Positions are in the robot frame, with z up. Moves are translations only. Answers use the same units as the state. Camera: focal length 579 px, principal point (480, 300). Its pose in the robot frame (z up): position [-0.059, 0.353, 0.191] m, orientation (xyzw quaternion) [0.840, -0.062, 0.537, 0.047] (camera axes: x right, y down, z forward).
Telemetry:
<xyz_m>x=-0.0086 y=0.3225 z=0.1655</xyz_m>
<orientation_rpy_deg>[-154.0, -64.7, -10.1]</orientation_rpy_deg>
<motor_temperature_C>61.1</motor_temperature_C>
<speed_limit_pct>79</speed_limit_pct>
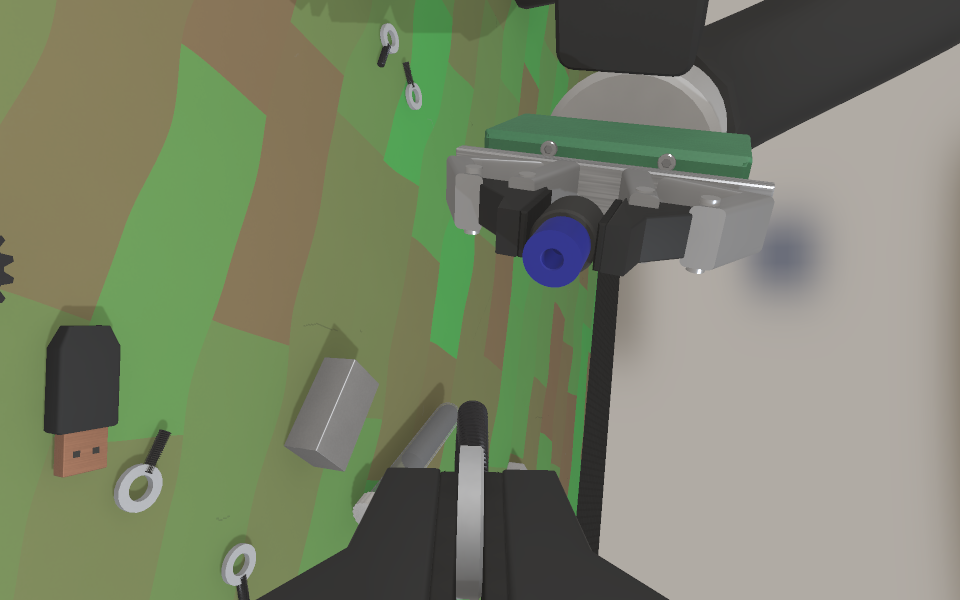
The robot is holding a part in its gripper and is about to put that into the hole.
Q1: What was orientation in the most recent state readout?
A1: [-154.0, -64.7, -10.1]

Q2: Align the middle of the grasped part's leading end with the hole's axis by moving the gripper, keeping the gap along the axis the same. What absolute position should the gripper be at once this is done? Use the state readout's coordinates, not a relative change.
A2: x=-0.0089 y=0.3228 z=0.1624
